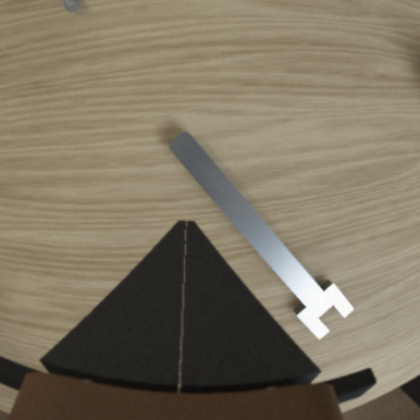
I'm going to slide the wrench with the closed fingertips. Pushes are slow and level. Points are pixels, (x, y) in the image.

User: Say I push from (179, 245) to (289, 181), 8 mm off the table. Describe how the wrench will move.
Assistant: It slides, and turns clockwise by about 30° (seen from above).
